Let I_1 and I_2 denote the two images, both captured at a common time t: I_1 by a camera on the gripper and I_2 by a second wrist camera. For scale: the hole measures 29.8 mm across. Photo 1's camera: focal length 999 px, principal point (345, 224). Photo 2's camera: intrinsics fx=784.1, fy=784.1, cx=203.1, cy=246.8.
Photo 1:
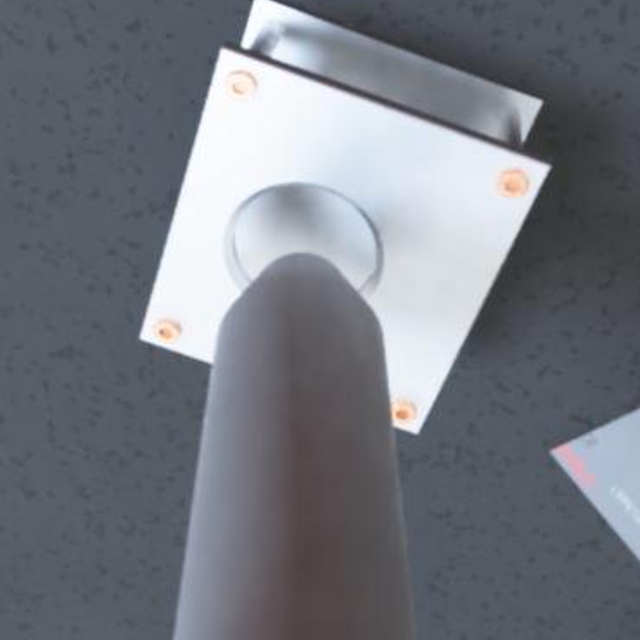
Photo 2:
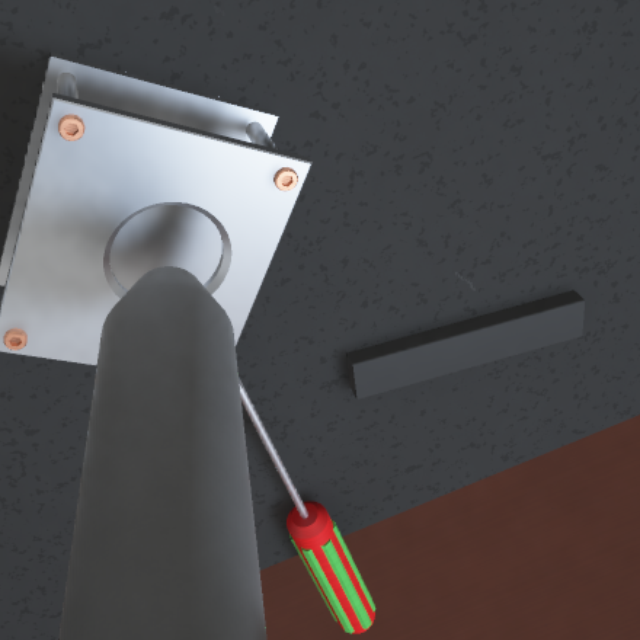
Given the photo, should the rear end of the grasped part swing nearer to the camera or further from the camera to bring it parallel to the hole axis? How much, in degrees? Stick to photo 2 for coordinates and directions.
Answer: 2° further
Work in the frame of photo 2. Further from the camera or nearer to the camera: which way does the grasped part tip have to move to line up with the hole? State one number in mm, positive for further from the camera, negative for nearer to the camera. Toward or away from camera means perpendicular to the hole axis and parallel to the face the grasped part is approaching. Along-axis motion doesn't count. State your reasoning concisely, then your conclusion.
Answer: Photo 2: tip at (168, 296), hole at (168, 260)
Photo 1: tip at (301, 290), hole at (302, 255)
Let g be the gap along the axis, d the offset away from photo 2's camera, and s the offset to the right in photo 2
s ≈ -2.4 mm
In photo 2 it looks 8.5 mm out along the axis: 0.53 g + 0.85 d + 0.01 s = 8.5
In photo 1 it looks 6.6 mm out along the axis: 0.53 g - 0.75 d + 0.39 s = 6.6
Solving: g = 15.1 mm, d = 0.6 mm
Answer: -0.6
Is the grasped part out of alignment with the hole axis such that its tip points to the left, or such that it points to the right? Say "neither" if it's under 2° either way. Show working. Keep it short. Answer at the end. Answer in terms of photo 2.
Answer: Tip at (168, 296)
50 mm back along its center line: (166, 444)
If it were straight, that would be at (206, 443)
The difference has a component of 39.4 px to the left
At about 5.38 px/mm, that's 39.4 / 5.38 = 7.3 mm
Its rear end leans asin(7.3 / 50) = 8° that way, so its tip points to the right
Answer: Right
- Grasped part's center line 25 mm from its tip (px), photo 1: (300, 373)
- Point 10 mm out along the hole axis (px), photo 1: (294, 281)
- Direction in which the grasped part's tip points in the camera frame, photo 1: [-0.03, -0.49, 0.87]
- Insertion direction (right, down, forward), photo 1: [0.12, -0.48, 0.87]
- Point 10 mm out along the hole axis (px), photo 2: (174, 280)
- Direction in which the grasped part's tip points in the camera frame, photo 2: [-0.03, -0.49, 0.87]
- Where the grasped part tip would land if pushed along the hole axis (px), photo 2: (160, 264)
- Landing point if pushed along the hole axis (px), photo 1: (313, 250)
